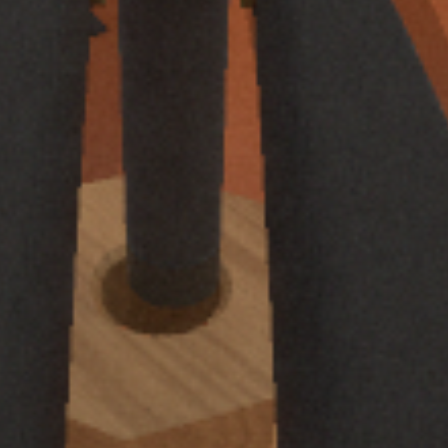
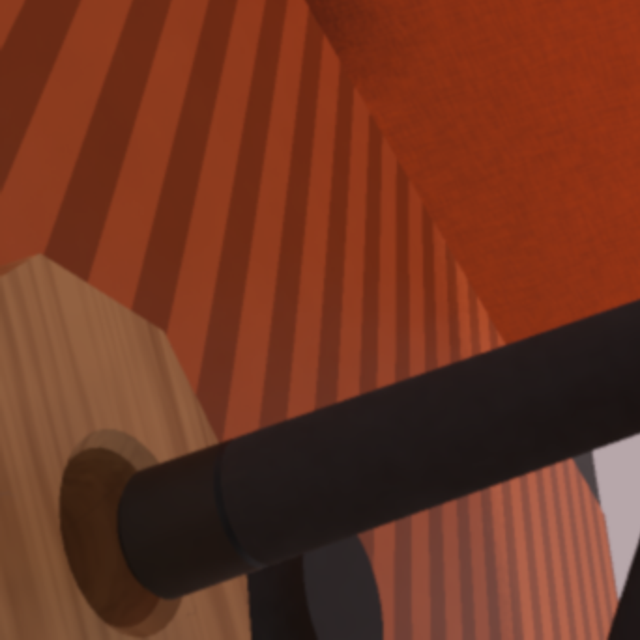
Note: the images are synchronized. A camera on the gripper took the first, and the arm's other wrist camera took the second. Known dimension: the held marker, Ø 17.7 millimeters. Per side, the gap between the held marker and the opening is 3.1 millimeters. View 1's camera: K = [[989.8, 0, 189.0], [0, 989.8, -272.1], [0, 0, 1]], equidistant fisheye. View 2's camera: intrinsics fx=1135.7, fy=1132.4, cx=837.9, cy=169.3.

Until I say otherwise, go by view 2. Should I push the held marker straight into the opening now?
Yes. It's lined up and straight, so slide it straight in.
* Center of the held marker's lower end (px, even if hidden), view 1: [173, 278]
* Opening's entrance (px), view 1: [160, 284]
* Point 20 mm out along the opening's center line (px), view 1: [160, 214]
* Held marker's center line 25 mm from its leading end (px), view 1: [173, 188]
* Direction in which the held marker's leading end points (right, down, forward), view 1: [-0.01, 0.96, 0.27]
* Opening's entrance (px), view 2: [128, 530]
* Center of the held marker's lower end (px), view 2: [153, 535]
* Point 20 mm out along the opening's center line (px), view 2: [280, 478]
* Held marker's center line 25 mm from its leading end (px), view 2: [339, 470]
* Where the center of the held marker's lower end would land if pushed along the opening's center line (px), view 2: [139, 540]
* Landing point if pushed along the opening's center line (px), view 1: [173, 284]

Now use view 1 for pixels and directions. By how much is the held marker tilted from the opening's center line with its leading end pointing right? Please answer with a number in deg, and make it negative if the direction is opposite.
0.2
